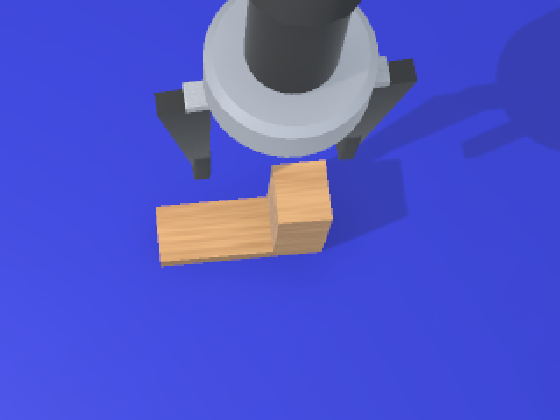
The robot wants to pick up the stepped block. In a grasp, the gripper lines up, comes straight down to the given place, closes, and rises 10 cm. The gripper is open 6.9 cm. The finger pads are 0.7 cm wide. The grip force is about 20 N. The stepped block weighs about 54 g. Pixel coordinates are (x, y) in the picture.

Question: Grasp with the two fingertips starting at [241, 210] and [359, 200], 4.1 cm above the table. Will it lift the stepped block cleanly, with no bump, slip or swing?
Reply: Yes.
